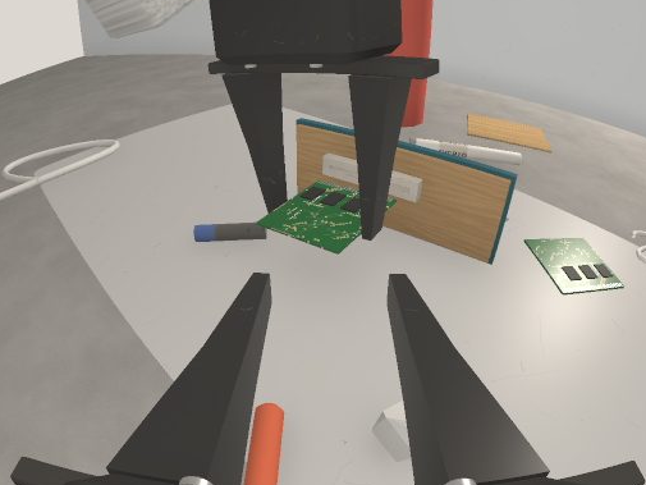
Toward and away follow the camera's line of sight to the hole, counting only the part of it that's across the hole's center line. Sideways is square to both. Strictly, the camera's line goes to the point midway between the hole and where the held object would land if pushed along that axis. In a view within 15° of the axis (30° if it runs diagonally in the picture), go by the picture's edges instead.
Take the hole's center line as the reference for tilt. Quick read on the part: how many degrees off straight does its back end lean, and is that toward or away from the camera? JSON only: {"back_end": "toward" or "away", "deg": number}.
{"back_end": "away", "deg": 6}

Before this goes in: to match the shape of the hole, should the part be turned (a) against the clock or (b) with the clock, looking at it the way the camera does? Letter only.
b

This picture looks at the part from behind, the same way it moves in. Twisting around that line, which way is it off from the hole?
Counterclockwise.

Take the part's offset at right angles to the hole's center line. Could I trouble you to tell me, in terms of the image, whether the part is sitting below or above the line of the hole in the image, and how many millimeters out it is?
Below, 1.2 mm

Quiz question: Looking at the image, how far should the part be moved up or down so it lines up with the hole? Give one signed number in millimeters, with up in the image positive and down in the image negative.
+1.2 mm
